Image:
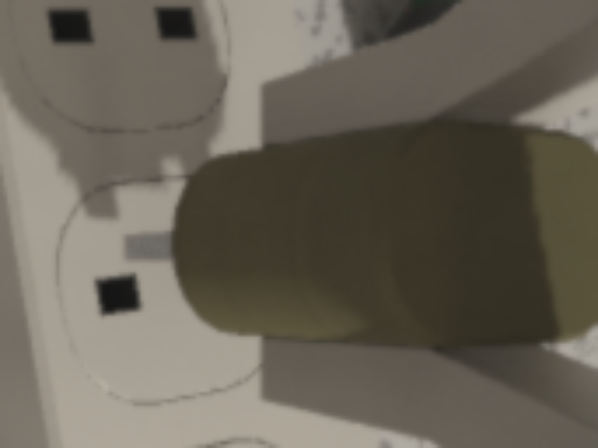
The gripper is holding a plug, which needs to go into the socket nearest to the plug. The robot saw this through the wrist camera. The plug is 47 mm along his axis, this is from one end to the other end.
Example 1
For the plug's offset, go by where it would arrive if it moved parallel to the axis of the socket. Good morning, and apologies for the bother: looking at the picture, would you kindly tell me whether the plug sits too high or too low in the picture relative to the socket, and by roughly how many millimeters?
Too high, by 5 mm

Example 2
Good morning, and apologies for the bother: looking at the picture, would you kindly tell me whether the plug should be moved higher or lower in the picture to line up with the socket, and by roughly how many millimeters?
Lower, by 5 mm

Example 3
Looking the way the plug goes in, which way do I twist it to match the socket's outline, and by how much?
Counterclockwise, 7°

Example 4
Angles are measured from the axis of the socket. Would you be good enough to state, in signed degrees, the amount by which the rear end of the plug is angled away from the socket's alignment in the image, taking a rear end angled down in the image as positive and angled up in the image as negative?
+7°
